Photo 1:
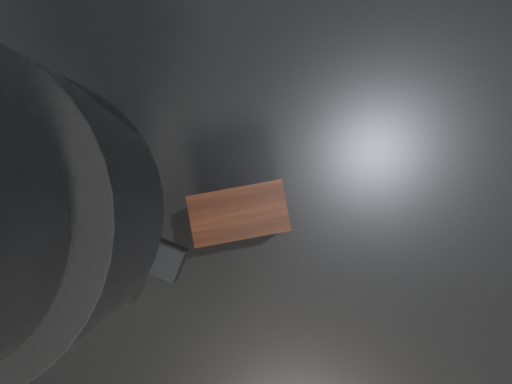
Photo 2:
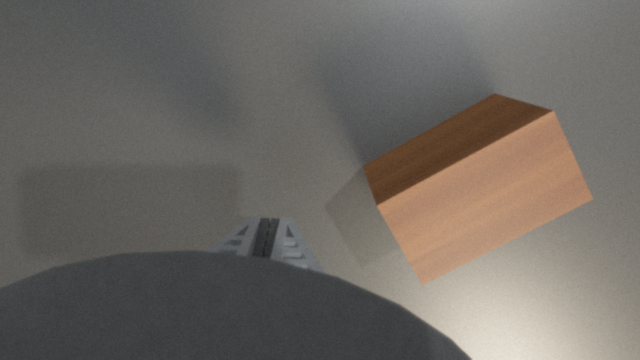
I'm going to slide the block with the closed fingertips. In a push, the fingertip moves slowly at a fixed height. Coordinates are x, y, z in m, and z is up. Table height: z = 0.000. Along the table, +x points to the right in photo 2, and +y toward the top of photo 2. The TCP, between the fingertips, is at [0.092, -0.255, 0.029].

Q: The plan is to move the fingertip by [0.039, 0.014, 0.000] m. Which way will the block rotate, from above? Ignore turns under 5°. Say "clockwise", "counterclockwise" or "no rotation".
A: clockwise

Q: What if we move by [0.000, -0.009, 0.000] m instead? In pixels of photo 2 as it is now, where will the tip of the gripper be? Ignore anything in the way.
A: [271, 267]
